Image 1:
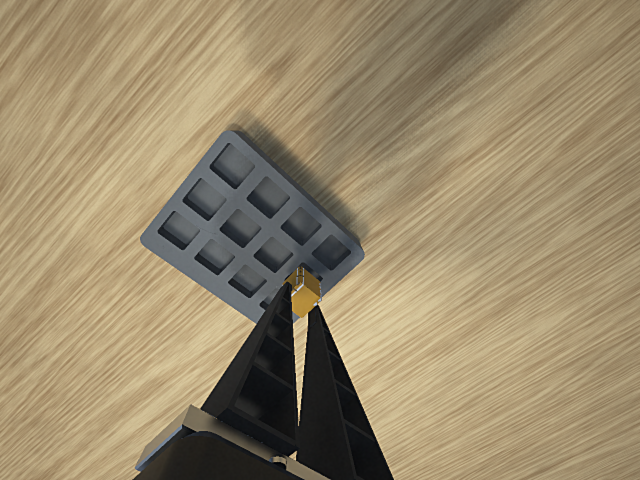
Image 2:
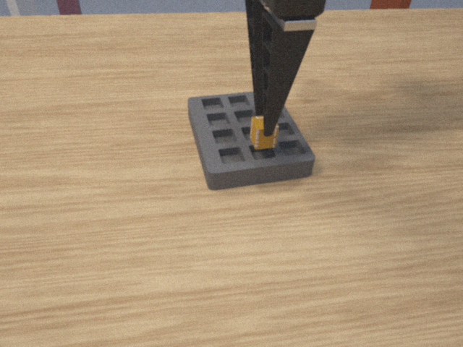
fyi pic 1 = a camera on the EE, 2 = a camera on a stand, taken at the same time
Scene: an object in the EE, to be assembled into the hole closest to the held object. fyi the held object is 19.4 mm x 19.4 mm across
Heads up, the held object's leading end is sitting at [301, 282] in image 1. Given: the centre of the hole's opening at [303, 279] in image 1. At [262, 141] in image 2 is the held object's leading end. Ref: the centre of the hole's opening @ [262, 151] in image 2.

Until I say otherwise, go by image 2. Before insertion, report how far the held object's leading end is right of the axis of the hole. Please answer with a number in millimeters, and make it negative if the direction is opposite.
-0.4
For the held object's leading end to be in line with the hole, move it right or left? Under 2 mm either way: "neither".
neither
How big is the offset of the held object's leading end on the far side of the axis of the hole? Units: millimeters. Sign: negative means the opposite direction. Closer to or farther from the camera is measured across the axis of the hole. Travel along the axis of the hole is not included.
2.8
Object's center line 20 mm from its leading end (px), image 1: [301, 299]
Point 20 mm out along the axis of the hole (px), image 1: [303, 294]
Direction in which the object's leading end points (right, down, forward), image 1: [-0.05, -0.37, 0.93]
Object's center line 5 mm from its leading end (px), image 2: [263, 137]
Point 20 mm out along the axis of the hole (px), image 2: [264, 133]
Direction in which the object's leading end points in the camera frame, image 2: [-0.04, 0.74, 0.68]
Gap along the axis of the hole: 8.8 mm
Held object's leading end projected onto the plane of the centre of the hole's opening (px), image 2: [261, 149]
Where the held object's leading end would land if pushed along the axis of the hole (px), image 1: [301, 276]
